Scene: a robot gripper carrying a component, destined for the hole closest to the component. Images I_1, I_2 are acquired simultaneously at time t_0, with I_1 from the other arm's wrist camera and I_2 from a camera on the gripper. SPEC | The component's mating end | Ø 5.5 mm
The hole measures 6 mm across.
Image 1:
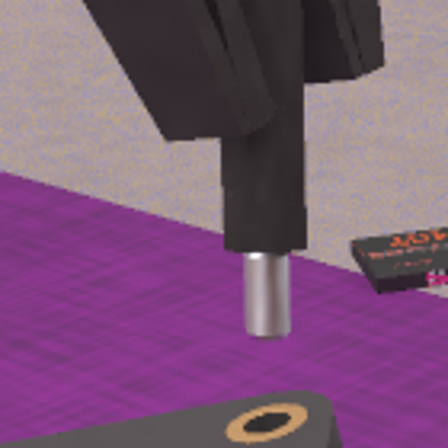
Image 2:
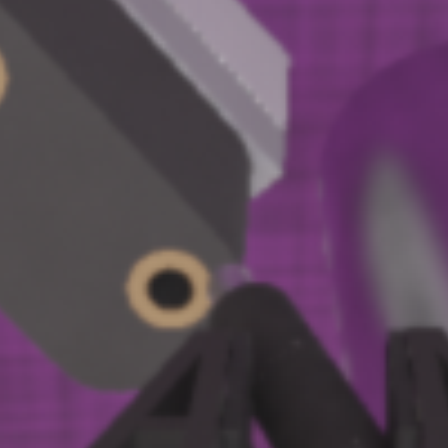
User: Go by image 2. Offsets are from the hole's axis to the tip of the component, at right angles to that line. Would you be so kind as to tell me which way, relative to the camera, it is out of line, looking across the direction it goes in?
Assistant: Toward the camera

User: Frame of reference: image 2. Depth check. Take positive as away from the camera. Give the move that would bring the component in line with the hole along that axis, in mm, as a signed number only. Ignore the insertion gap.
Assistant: +5

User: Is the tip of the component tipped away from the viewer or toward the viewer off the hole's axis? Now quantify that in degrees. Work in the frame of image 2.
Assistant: away, 3 degrees

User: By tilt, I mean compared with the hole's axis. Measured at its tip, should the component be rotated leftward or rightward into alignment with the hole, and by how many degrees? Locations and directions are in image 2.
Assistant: Rightward, 17°

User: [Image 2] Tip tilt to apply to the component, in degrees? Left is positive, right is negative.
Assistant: -17°

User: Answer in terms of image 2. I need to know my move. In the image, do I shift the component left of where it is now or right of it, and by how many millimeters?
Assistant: Left of it, 6 mm

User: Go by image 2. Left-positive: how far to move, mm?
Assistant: 6 mm
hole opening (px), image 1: [266, 423]
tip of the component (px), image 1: [268, 338]
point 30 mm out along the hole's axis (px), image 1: [201, 187]
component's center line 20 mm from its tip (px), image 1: [263, 172]
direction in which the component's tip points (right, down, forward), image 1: [0.00, 0.96, 0.28]
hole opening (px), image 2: [170, 289]
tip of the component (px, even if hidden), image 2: [226, 283]
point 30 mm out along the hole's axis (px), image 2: [149, 411]
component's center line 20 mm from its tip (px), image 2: [275, 359]
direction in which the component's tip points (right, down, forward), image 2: [-0.28, -0.44, 0.85]
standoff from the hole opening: 7 mm
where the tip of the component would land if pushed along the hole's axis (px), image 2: [229, 257]
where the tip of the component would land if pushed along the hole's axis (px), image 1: [283, 393]

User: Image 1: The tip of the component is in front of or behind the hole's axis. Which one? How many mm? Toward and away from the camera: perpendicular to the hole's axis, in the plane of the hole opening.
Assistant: behind, 8 mm

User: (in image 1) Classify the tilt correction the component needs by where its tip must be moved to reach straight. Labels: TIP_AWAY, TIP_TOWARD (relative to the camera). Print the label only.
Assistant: TIP_AWAY

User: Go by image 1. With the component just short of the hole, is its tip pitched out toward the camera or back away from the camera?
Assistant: Out toward the camera
